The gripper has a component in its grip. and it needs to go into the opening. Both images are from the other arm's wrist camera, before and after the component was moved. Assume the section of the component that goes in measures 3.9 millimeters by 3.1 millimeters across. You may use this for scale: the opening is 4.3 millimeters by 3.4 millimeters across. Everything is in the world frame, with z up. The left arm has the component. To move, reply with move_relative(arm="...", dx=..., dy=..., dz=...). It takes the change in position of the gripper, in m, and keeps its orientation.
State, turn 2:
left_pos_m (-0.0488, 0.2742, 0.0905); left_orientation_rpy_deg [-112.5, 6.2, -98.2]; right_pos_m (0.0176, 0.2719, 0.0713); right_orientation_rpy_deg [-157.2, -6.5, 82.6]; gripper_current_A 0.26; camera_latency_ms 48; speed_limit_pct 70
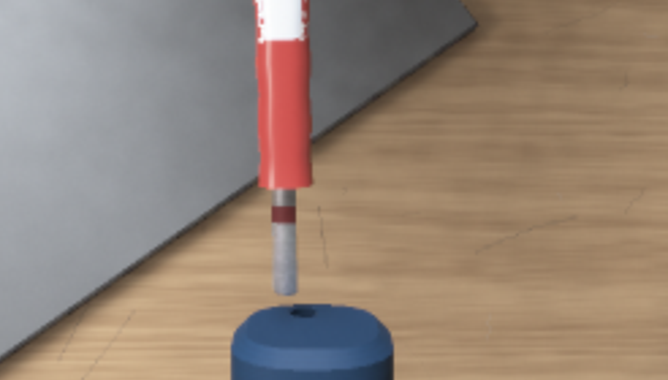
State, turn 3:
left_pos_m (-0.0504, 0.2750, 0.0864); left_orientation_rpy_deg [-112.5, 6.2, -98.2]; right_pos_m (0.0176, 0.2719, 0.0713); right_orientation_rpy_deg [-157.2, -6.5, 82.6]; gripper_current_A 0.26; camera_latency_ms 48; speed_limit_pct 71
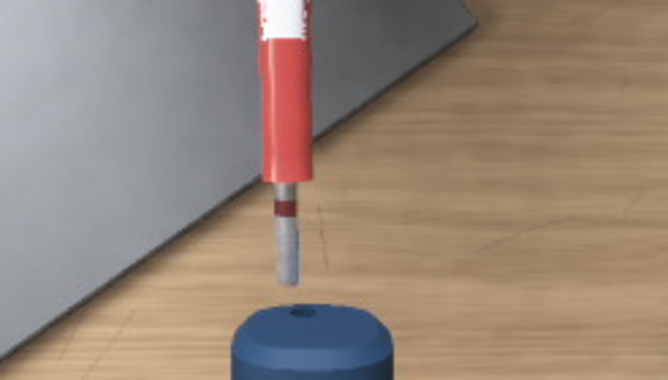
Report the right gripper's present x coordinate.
0.0176 m
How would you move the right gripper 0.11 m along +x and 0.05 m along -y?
move_relative(arm="right", dx=0.1100, dy=-0.0500, dz=0.0000)
